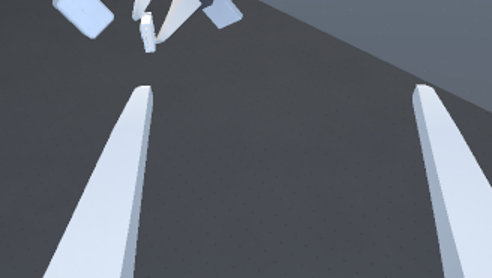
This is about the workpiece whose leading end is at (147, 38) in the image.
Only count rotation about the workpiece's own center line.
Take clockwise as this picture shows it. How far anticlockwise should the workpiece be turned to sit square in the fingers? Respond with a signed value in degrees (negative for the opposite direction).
32
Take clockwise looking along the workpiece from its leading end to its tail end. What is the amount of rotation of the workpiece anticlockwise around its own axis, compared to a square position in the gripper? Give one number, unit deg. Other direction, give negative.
-32
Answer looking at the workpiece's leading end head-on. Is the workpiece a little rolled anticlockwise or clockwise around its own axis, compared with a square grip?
clockwise
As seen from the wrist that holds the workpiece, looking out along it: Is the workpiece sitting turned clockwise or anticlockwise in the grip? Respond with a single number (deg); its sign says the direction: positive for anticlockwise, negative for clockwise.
32
